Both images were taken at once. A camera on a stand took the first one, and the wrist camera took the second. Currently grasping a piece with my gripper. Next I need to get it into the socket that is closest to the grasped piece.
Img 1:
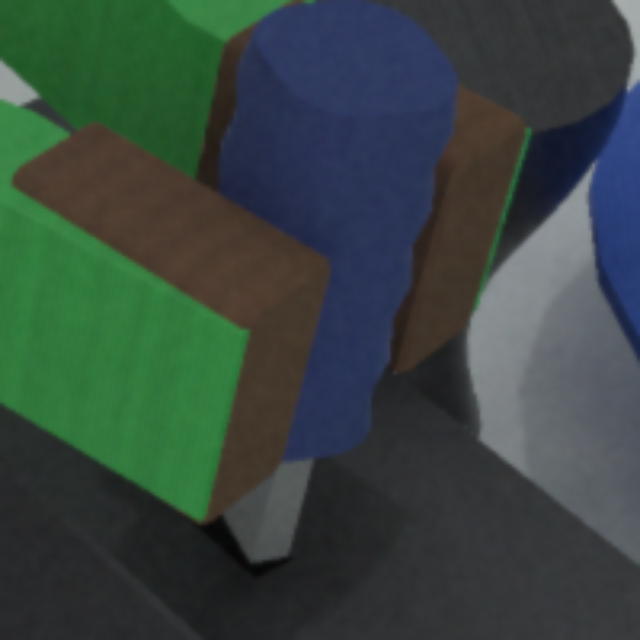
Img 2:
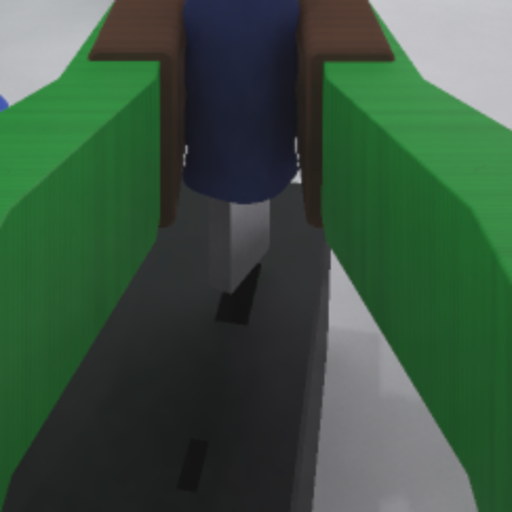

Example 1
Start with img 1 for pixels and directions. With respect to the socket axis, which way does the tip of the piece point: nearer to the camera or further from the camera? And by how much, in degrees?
Nearer, 1°
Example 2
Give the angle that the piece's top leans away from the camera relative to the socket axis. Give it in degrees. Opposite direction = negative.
1
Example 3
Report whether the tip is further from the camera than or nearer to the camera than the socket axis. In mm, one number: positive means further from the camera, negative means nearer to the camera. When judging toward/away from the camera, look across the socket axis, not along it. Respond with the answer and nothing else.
-0.9
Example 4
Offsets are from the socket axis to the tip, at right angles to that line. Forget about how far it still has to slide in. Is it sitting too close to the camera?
Yes
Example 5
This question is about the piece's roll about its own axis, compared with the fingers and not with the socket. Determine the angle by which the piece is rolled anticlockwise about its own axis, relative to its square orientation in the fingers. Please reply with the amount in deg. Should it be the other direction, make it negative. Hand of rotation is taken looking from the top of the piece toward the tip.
-29
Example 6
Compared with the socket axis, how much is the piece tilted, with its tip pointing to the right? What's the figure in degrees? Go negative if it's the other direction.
-1
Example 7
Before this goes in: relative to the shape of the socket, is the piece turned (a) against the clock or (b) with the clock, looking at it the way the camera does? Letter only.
b
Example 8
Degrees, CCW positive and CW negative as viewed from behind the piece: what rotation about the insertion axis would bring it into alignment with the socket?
19°
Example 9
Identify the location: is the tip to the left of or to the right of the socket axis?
Right
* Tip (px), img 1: (241, 514)
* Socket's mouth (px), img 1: (224, 522)
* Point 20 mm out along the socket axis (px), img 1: (262, 346)
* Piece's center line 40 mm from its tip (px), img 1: (336, 132)
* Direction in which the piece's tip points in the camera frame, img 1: [-0.05, 0.77, 0.64]
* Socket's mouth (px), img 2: (238, 290)
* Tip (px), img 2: (240, 267)
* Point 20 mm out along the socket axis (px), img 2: (243, 146)
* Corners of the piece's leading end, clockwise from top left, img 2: (249, 243), (267, 250), (231, 294), (211, 286)
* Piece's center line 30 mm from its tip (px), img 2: (241, 52)
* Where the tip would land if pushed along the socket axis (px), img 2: (240, 283)
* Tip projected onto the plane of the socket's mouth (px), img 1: (236, 533)
